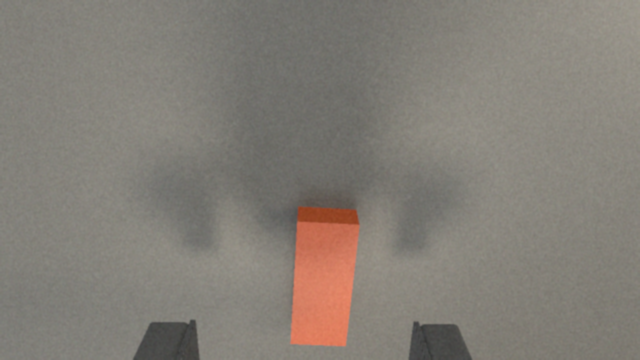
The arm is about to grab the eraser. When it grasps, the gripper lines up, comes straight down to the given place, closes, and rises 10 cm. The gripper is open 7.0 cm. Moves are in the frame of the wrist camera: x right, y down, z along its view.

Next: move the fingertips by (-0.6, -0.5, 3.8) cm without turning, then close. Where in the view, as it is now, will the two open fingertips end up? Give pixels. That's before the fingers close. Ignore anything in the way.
(207, 296) and (377, 298)

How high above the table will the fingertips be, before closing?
0.7 cm

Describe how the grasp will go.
It's held firmly, and lifts cleanly.

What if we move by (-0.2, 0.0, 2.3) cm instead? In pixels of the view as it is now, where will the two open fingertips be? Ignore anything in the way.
(210, 318) and (393, 319)
